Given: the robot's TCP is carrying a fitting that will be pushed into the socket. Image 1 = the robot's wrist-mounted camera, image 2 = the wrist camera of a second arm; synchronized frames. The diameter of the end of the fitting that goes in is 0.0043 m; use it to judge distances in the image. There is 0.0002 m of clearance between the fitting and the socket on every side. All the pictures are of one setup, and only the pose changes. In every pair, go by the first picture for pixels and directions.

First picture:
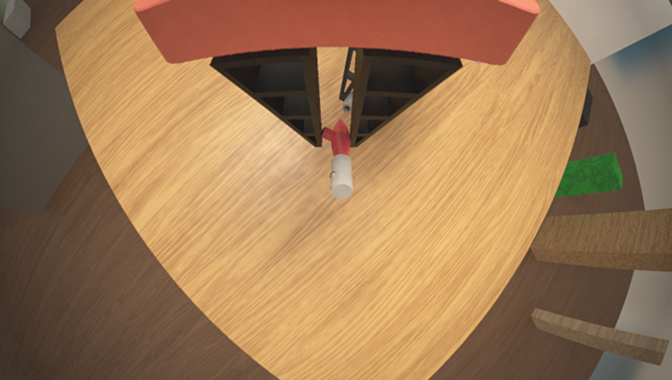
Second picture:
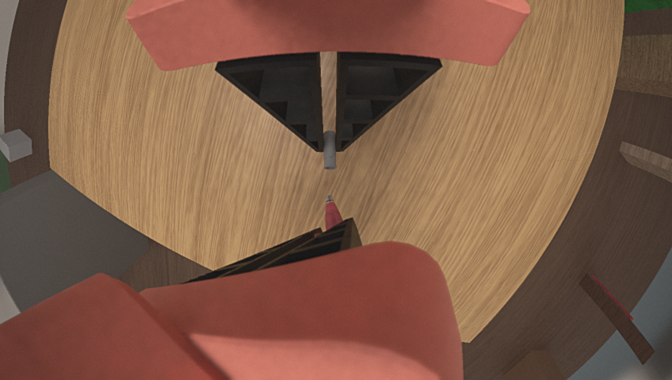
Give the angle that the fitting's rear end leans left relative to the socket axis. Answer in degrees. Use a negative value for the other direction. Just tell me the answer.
-11

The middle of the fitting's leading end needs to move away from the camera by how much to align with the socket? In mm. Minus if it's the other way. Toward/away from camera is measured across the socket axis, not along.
-0.8

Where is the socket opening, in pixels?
[346, 108]

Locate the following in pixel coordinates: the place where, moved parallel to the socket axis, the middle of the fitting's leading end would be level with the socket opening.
[344, 108]

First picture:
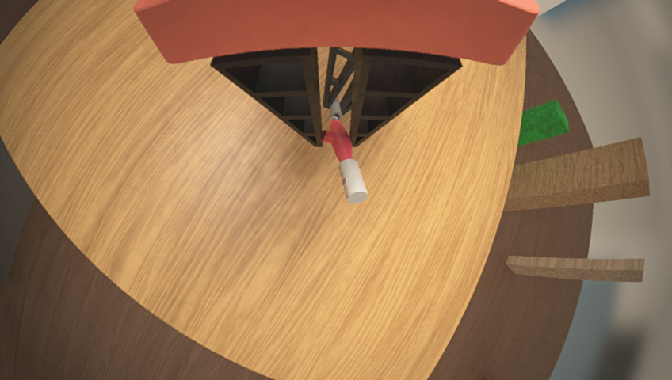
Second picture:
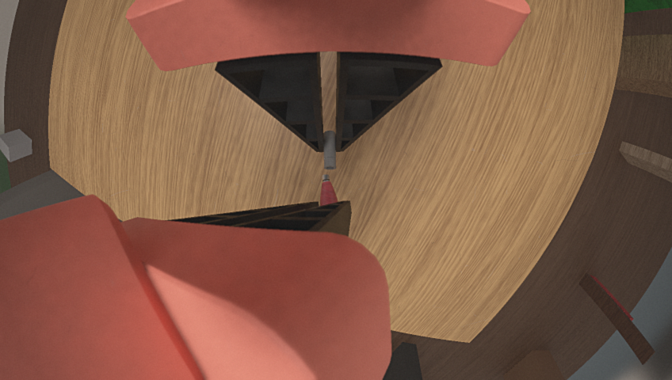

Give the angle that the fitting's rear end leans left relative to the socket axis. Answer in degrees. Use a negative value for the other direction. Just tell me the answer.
-5

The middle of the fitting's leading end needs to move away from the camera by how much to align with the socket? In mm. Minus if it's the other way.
2.2

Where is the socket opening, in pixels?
[336, 116]

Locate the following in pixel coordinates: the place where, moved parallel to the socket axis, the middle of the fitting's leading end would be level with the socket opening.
[333, 114]

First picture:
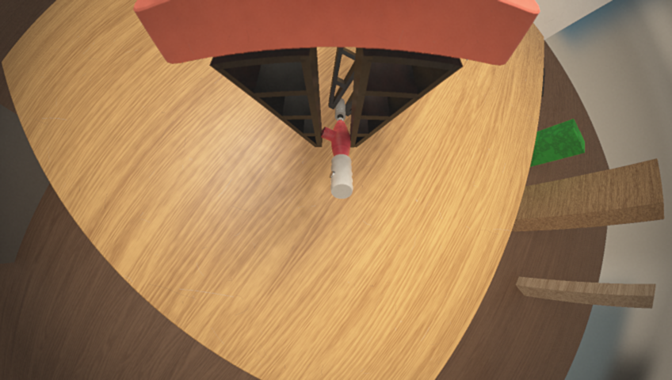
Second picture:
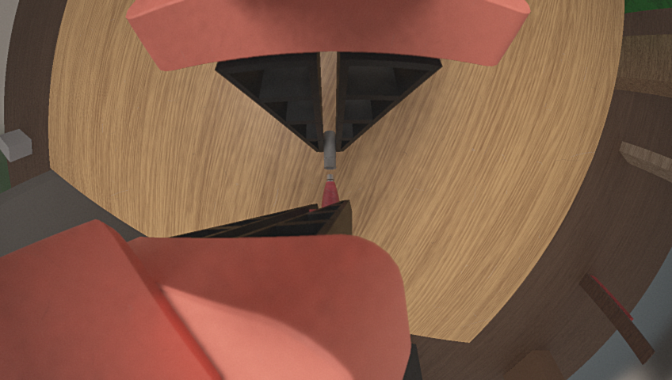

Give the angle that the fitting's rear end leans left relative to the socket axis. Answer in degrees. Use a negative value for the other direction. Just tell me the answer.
0

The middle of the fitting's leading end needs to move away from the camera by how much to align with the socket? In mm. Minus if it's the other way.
0.0

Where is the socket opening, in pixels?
[340, 116]

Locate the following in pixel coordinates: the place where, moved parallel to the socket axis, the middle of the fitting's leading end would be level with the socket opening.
[340, 116]

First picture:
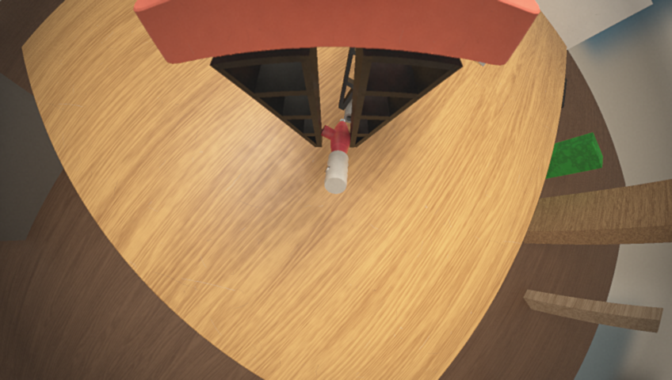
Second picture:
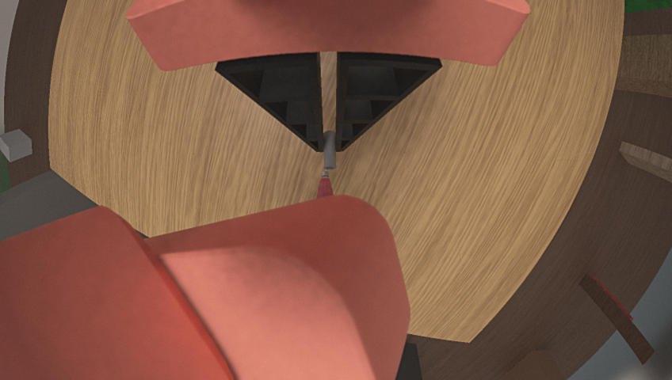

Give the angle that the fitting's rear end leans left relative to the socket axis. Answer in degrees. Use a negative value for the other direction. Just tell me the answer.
-1

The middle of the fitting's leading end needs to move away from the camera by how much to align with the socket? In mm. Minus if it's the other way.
-2.3

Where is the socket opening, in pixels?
[349, 118]

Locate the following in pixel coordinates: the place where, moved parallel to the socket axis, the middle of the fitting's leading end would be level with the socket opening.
[342, 120]

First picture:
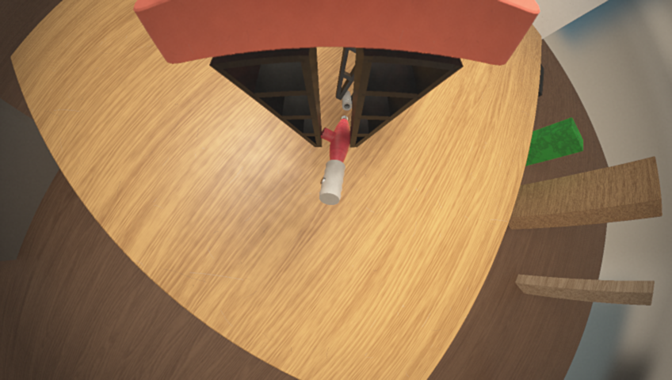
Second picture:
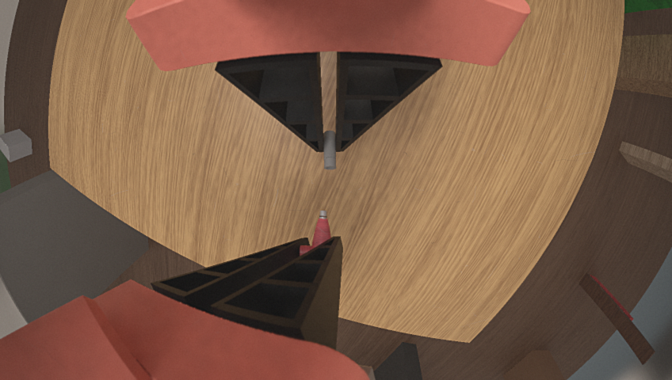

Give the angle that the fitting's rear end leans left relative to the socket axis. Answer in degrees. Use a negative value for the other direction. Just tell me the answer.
8

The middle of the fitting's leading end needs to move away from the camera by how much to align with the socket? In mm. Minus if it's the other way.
4.7

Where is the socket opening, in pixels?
[347, 106]

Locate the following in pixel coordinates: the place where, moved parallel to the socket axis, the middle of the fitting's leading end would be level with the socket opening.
[343, 101]
